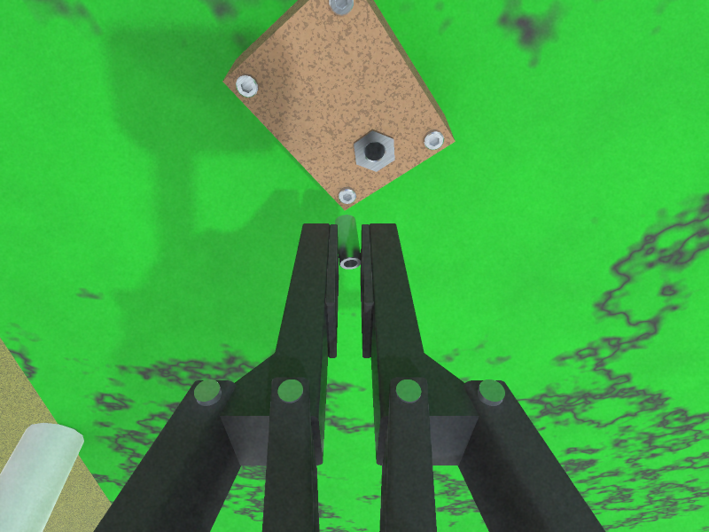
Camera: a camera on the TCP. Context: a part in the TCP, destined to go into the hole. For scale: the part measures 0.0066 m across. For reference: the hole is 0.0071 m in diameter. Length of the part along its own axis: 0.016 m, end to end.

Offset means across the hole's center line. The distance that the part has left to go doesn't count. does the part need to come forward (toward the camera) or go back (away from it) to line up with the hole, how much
forward, 8 mm

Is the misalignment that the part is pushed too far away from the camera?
Yes

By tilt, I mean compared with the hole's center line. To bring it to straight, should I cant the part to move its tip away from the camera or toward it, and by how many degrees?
Tip away from the camera, 15°

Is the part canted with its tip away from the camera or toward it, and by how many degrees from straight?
Tip toward the camera, 15°

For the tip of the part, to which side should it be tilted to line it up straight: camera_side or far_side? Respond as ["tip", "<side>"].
["tip", "far_side"]

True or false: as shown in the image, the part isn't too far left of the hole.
False

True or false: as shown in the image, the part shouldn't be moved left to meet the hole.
True

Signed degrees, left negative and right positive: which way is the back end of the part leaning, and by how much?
+5°

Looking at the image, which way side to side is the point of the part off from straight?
Left
